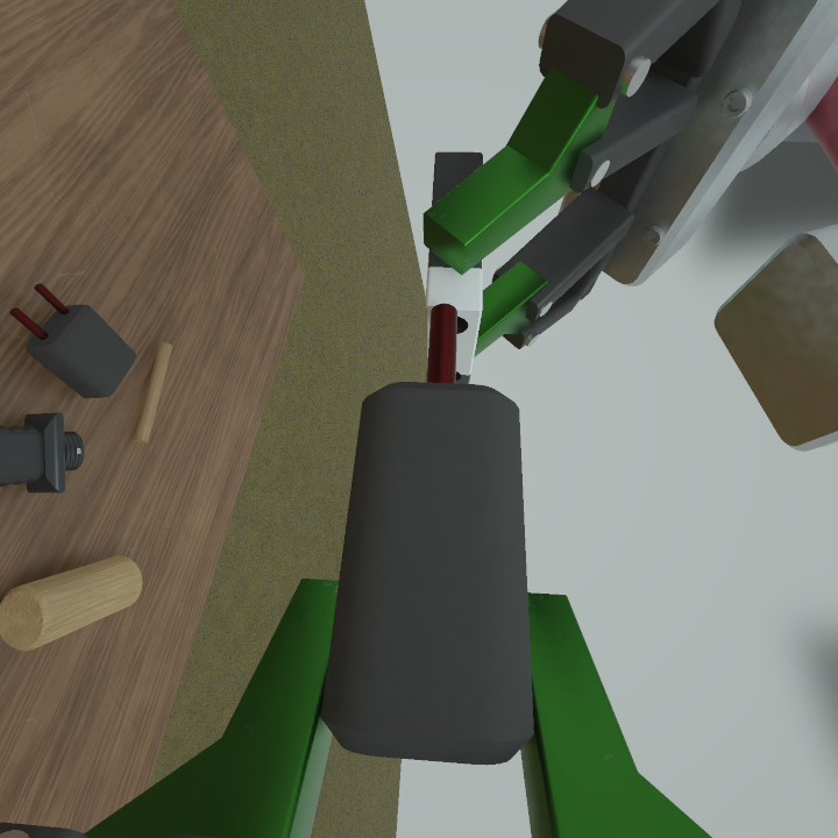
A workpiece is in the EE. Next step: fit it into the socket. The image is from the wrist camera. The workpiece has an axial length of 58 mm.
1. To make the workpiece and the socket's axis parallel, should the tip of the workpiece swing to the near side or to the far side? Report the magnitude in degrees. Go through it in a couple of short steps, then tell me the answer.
Tip at (442, 343)
50 mm back along its center line: (429, 651)
If it were straight, that would be at (429, 649)
The difference has a component of 2.2 px to the near side
At about 0.89 px/mm, that's 2.2 / 0.89 = 2.5 mm
Its rear end leans asin(2.5 / 50) = 3° that way, so its tip points to the far side
Answer: 3° to the near side
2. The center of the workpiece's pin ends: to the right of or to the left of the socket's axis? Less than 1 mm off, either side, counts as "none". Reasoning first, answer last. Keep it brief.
Tip at (442, 343), socket at (450, 353)
Gap along the axis ≈ 1.5 mm
Pushed straight in, it lands at (443, 337)
Its miss has a component of 7.8 px left
Scale that way ≈ 5.21 px/mm
Offset = 7.8 / 5.21 = 1.5 mm
Answer: left
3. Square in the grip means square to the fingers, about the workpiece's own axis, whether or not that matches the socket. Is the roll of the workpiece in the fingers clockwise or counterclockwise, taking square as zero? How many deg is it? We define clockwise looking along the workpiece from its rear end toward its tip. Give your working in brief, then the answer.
Across its tip, its midline runs from (431, 343) to (454, 344)
Square in the fingers, that would run from (431, 343) to (454, 344)
So it's rolled about 0°
Answer: 0°
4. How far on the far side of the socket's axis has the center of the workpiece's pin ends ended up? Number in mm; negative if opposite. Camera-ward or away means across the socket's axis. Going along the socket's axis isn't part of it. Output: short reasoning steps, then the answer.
Tip at (442, 343), socket at (450, 353)
Gap along the axis ≈ 1.5 mm
Pushed straight in, it lands at (443, 337)
Its miss has a component of 16.2 px to the near side
Scale that way ≈ 2.82 px/mm
Offset = 16.2 / 2.82 = 5.7 mm
Answer: -5.7
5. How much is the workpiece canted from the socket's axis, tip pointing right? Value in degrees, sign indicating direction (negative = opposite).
0
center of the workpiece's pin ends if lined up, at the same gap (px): (450, 360)
